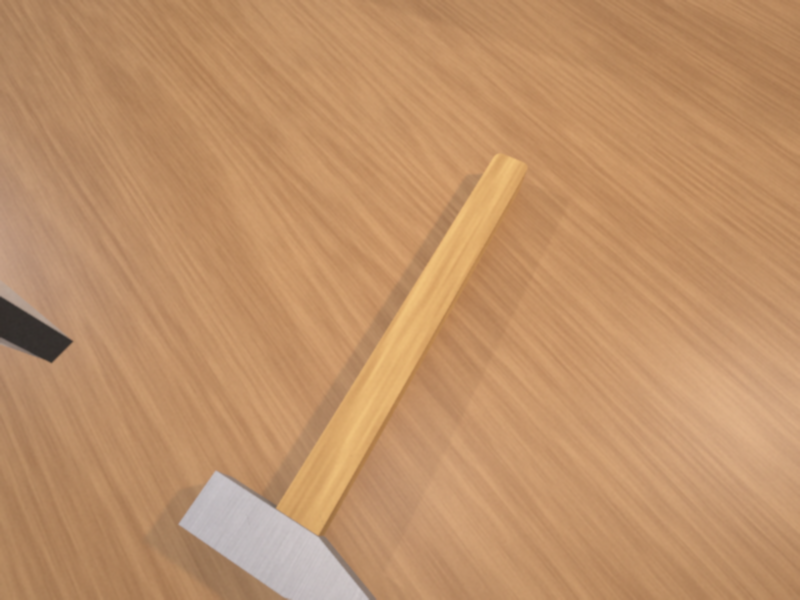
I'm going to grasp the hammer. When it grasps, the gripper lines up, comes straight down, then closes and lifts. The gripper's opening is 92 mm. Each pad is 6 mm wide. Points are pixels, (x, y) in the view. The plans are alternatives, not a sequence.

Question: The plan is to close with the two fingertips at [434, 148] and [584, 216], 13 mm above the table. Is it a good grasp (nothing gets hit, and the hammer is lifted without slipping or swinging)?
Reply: No.

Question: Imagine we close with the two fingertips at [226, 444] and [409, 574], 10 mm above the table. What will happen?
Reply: It's held firmly, and lifts cleanly.

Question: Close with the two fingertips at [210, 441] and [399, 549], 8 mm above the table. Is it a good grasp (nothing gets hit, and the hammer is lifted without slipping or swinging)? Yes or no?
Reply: Yes

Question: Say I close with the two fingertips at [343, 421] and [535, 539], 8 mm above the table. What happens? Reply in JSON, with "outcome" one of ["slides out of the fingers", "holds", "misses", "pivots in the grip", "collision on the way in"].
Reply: {"outcome": "collision on the way in"}

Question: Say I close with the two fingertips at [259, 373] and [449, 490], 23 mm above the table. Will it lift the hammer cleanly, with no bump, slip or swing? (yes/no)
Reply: no

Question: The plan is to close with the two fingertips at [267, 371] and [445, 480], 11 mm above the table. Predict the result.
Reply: It's held firmly, and lifts cleanly.

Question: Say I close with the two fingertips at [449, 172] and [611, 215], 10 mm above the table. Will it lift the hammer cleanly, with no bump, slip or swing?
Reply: No
